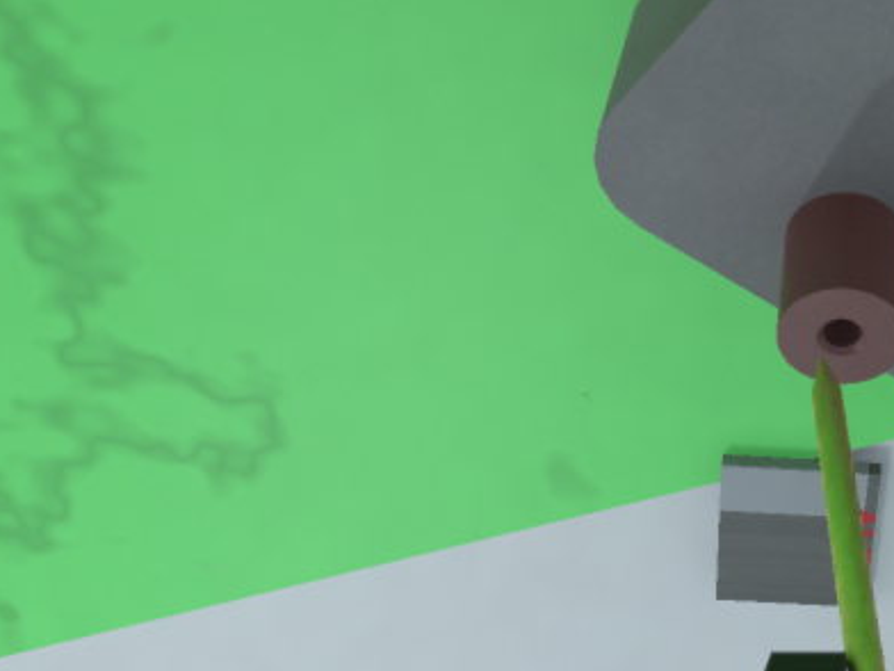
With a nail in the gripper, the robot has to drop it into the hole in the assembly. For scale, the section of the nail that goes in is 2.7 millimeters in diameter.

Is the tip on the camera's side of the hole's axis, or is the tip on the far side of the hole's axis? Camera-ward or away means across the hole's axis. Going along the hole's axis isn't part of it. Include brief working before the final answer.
Tip at [821, 358], hole at [841, 337]
Gap along the axis ≈ 11.8 mm
Pushed straight in, it lands at [826, 265]
Its miss has a component of 71.8 px towards the camera
Scale that way ≈ 7.29 px/mm
Offset = 71.8 / 7.29 = 9.8 mm
=> camera's side
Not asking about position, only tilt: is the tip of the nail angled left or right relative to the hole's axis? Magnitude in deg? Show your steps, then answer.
Tip at [821, 358]
20 mm back along its center line: [848, 549]
If it were straight, that would be at [811, 558]
The difference has a component of 37.4 px right
At about 12.76 px/mm, that's 37.4 / 12.76 = 2.9 mm
Its tail end leans asin(2.9 / 20) = 8° that way, so its tip points left
=> 8° left
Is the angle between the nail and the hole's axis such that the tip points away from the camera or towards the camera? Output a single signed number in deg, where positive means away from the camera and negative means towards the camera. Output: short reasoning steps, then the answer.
If it were straight, the nail would be seen about 48° from end-on
It's seen about 45° from end-on
Its tail end leans 48 - 45 = 3° towards the camera, so its tip points away from the camera
=> 3
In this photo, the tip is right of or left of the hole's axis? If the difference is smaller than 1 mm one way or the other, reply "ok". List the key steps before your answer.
Tip at [821, 358], hole at [841, 337]
Gap along the axis ≈ 11.8 mm
Pushed straight in, it lands at [826, 265]
Its miss has a component of 18.5 px left
Scale that way ≈ 9.89 px/mm
Offset = 18.5 / 9.89 = 1.9 mm
=> left
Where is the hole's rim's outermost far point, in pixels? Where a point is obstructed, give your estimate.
[841, 351]
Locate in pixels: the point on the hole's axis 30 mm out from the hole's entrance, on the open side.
[831, 616]
